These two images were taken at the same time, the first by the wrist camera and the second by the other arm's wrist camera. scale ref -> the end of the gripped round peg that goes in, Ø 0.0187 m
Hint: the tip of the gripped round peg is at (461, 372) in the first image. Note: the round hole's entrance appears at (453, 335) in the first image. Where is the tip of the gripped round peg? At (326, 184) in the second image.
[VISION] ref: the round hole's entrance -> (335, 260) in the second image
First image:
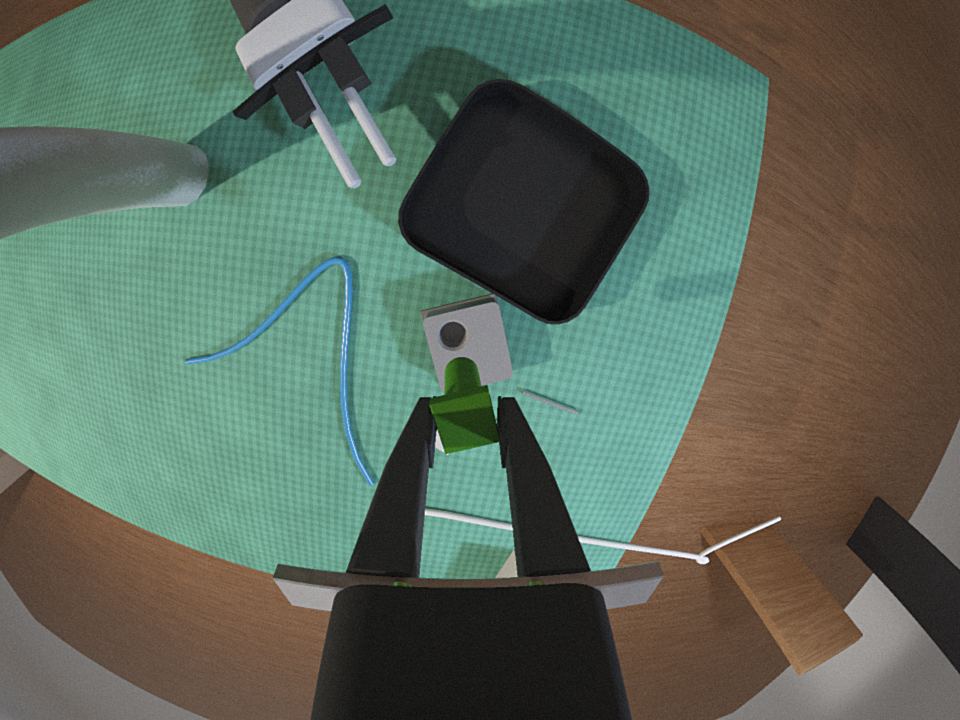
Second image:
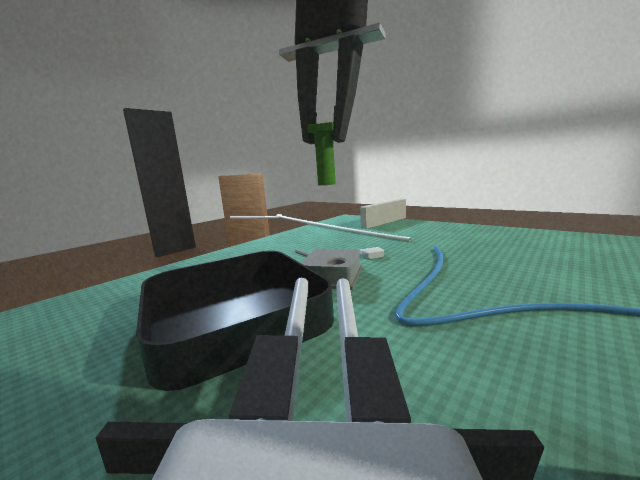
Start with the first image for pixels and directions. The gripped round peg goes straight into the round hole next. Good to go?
No. Shift the gripped round peg 4 mm to the left and 2 mm away from the viewer. Then slide it straight in.
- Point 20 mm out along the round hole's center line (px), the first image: (453, 343)
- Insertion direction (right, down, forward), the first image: [-0.08, -0.33, 0.94]
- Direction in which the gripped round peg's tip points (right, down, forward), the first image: [-0.08, -0.33, 0.94]
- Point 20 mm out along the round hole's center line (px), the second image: (334, 243)
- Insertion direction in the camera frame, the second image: [0.07, 0.97, 0.24]
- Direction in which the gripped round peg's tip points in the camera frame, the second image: [0.07, 0.97, 0.24]
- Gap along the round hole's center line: 85 mm
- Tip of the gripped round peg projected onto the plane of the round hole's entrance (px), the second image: (331, 261)
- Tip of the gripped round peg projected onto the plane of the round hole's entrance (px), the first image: (458, 332)
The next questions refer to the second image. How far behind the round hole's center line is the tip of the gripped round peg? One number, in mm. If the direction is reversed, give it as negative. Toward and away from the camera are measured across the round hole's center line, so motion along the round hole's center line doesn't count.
0
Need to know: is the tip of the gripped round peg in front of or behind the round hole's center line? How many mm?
0 mm
